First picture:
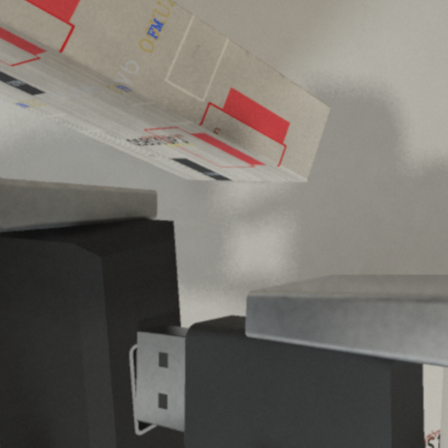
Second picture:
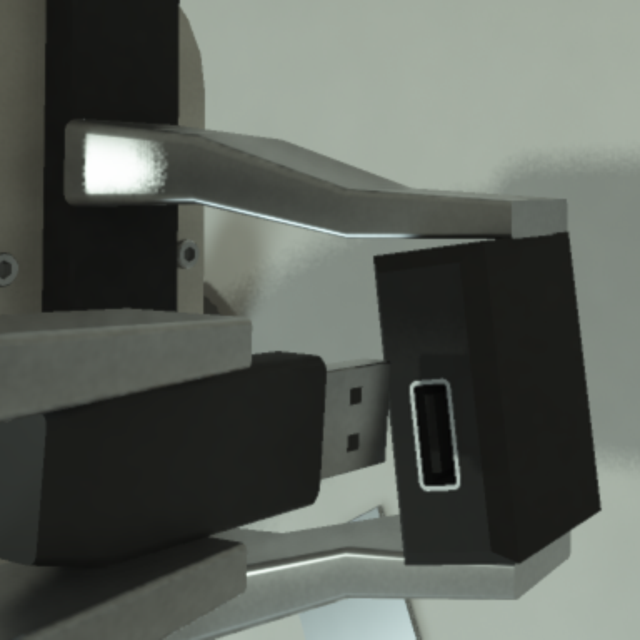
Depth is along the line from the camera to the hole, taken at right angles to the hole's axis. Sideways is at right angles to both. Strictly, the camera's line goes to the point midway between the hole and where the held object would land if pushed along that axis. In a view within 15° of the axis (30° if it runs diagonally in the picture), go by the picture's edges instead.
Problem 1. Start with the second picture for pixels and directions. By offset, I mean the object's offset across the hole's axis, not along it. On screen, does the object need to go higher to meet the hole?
No

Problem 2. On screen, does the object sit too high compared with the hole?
Yes

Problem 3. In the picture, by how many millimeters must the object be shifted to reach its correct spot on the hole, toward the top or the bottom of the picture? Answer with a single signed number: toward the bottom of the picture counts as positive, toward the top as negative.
+5 mm

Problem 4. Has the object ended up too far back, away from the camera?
Yes

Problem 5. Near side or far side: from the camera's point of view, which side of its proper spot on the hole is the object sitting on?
Far side

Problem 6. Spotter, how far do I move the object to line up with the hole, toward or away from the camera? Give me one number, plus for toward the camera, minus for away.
+3 mm

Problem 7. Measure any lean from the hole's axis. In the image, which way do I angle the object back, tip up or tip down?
Tip up

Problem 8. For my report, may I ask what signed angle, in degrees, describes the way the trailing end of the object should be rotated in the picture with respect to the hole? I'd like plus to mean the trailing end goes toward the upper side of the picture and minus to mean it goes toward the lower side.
-4°

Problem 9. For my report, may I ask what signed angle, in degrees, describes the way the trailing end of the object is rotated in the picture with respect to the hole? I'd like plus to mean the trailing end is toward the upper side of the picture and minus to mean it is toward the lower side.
+4°

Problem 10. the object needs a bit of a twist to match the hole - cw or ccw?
ccw

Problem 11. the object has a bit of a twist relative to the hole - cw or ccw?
cw

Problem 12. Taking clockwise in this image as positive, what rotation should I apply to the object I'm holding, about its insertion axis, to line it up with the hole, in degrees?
-9°

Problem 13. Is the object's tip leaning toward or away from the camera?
It's leaning toward the camera.

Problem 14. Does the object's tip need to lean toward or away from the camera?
It needs to lean away from the camera.
